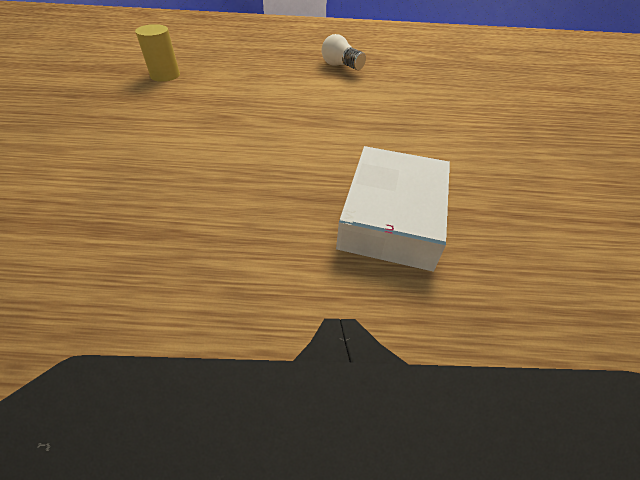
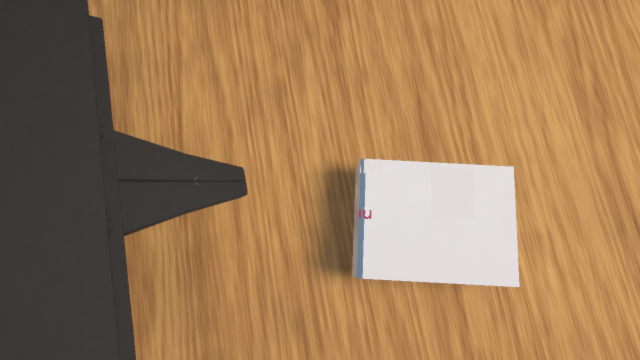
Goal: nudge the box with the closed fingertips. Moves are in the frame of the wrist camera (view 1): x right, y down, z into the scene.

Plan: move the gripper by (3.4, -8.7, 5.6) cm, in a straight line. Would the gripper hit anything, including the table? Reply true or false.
false

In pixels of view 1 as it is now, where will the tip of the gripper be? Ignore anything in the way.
(392, 153)

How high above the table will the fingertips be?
3.5 cm
